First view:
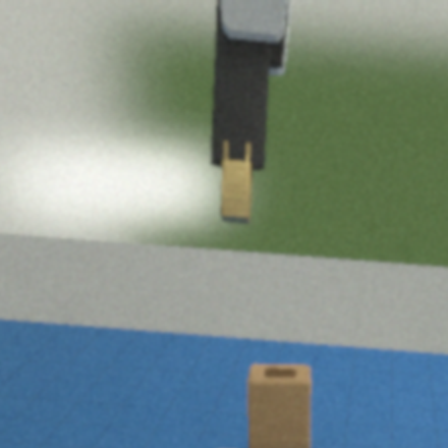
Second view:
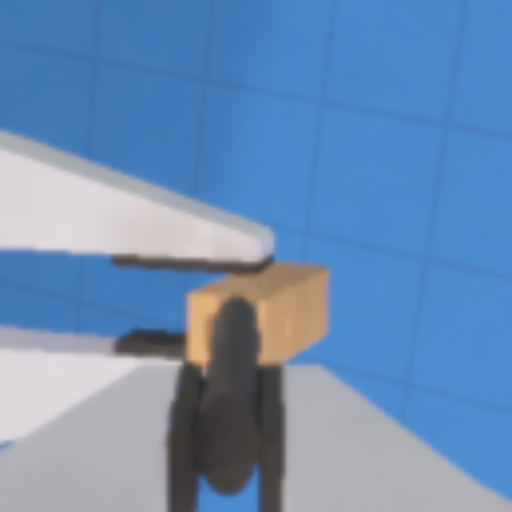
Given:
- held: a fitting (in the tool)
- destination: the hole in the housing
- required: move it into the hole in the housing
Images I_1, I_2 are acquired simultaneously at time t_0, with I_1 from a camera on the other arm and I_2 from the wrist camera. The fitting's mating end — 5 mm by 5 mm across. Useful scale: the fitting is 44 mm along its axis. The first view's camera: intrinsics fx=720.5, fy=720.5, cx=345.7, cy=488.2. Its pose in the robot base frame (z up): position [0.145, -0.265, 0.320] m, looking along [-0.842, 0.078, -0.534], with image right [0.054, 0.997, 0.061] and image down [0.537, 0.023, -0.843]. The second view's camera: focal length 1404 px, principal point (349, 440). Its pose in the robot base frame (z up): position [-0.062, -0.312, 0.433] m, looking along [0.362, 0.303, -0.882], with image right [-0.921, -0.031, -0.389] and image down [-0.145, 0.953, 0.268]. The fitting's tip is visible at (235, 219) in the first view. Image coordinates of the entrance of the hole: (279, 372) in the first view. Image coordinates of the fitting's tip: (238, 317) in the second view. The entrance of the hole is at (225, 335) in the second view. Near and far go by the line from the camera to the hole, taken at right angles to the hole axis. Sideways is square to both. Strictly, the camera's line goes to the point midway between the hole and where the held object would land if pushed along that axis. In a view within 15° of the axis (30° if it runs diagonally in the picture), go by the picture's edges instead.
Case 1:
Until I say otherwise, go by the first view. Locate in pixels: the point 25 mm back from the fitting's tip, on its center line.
(241, 70)
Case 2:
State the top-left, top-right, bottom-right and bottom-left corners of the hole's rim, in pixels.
(264, 367), (296, 368), (295, 378), (263, 377)
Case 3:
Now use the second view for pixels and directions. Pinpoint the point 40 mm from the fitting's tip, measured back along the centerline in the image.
(228, 429)
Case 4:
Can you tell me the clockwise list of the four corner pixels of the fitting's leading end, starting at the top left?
(216, 295), (260, 296), (259, 338), (216, 338)
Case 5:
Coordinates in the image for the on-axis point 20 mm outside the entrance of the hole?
(164, 367)
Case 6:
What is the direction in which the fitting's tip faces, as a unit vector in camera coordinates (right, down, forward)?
[-0.05, -0.33, 0.94]
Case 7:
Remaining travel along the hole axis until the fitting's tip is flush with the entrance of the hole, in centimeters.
2.4 cm
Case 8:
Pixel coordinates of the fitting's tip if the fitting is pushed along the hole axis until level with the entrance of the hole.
(305, 283)
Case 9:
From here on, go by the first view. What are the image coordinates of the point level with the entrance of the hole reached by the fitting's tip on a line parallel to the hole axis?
(239, 354)
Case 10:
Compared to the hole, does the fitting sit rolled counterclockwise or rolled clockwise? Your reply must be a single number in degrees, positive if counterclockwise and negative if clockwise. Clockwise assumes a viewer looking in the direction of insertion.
0
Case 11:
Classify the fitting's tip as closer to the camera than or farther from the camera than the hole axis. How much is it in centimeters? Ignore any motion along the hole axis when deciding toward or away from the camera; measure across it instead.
Farther, 1.2 cm
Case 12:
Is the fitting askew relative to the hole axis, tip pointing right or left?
Left
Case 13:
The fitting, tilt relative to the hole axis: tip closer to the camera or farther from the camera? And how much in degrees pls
Closer, 20°
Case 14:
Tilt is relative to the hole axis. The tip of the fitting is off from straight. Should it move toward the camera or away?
away
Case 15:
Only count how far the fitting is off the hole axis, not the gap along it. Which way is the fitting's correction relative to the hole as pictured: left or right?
Right
